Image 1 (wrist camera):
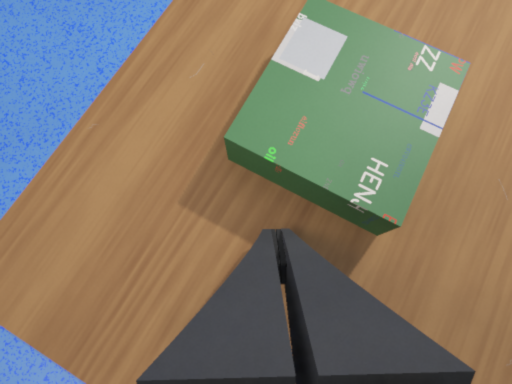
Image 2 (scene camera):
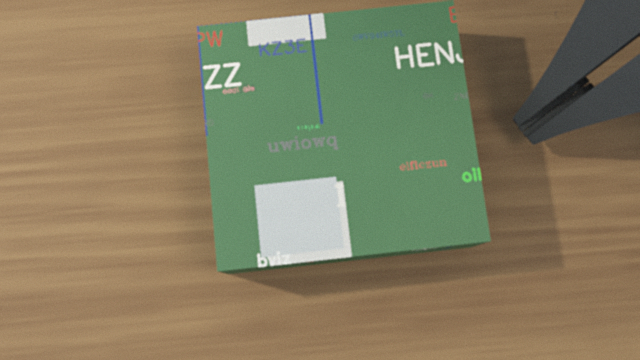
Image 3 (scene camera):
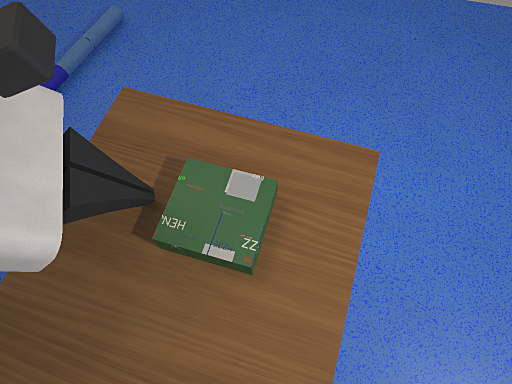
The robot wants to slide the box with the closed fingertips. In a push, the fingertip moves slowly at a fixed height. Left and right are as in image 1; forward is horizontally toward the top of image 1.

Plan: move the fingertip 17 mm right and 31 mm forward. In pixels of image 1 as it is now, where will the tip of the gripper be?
(313, 168)

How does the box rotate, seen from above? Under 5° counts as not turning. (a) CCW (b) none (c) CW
b
